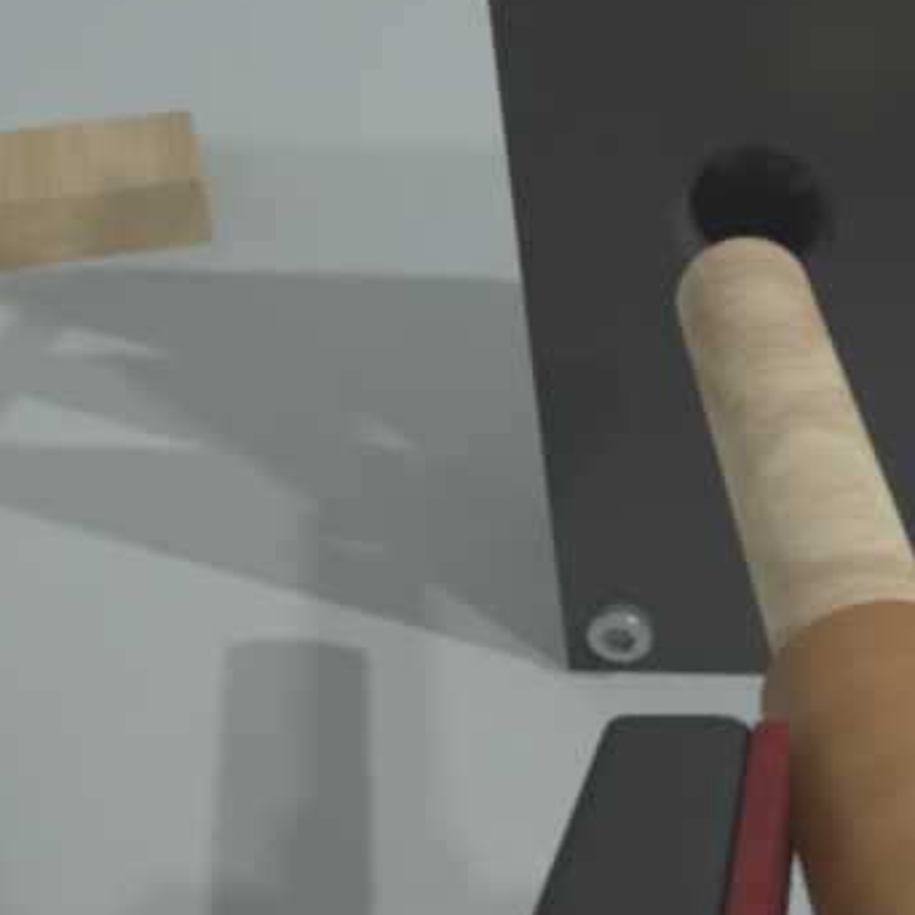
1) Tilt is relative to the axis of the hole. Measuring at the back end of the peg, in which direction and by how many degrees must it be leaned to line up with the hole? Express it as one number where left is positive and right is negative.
+14°

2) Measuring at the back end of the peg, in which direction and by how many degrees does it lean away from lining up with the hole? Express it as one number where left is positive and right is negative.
-14°

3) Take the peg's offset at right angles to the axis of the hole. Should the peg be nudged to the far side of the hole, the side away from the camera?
Yes

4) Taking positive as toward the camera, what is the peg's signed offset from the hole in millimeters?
+2.0 mm

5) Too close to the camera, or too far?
Too close.
